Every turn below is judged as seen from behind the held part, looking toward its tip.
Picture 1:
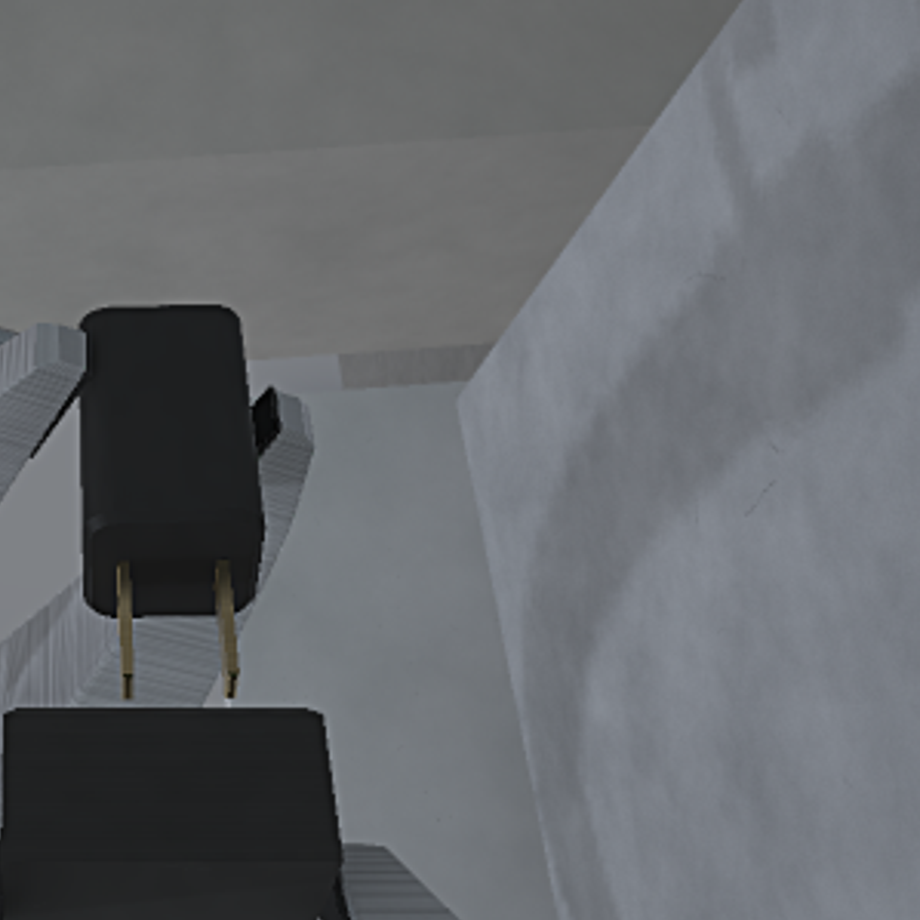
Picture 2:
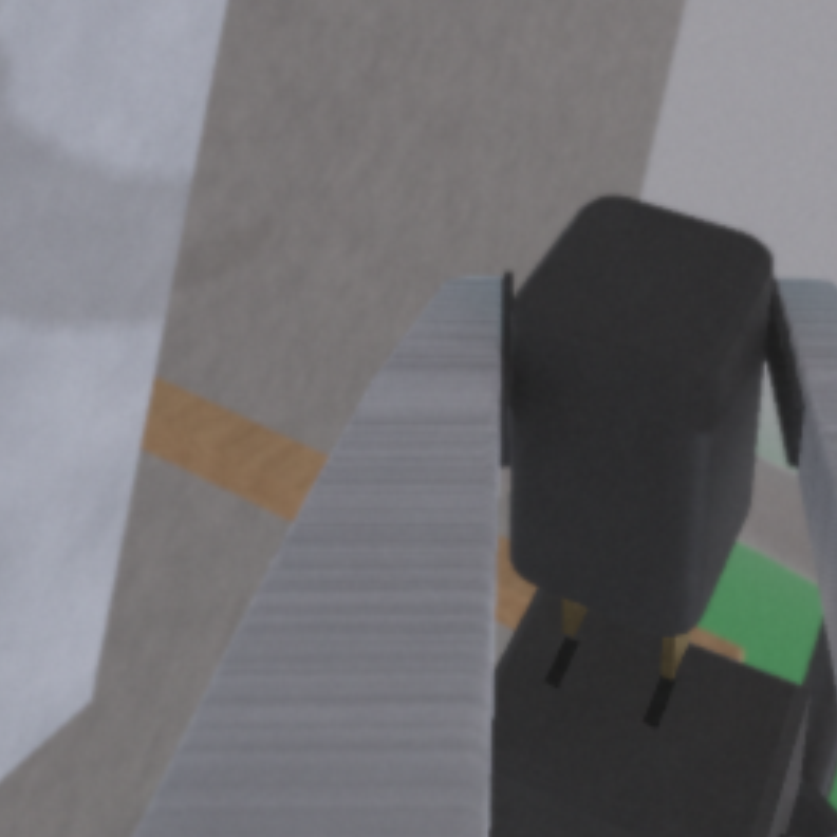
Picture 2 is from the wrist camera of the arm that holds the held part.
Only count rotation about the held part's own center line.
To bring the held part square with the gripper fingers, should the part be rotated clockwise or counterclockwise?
counterclockwise

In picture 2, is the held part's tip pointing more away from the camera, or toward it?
away
